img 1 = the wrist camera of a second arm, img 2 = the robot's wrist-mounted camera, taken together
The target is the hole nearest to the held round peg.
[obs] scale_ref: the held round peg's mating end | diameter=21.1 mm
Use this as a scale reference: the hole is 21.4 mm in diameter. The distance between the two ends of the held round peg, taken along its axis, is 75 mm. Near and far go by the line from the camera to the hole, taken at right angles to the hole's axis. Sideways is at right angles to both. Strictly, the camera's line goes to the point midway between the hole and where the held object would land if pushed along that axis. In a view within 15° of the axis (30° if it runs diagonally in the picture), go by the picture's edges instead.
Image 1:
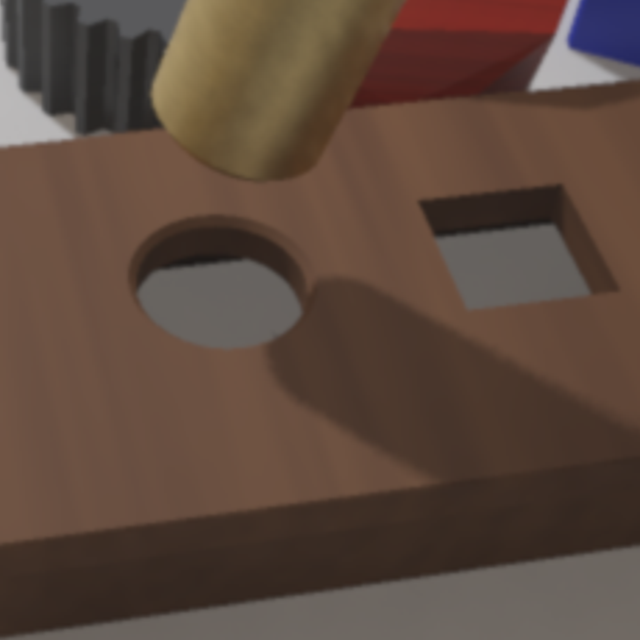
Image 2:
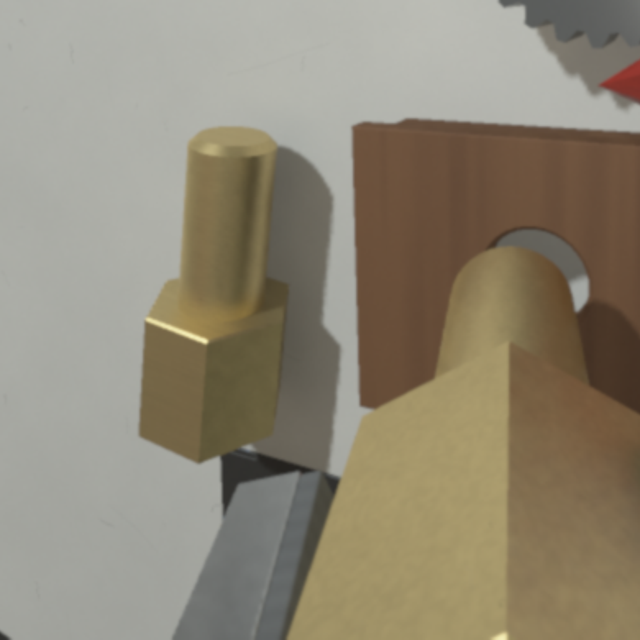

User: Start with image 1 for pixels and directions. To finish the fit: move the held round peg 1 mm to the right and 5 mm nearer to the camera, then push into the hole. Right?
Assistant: Not yet. Tilt the held round peg's rear end 15° to the left and 4° nearer to the camera, pivoting on its tip. Then make that move, and guide it straight in.
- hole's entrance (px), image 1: (222, 279)
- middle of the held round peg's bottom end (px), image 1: (232, 130)
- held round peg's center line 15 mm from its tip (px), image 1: (283, 22)
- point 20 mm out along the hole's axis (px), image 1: (239, 151)
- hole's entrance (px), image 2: (534, 282)
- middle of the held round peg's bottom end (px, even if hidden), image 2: (511, 299)
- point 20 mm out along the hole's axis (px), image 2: (506, 331)
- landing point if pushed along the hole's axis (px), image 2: (537, 258)
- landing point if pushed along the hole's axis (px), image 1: (217, 249)
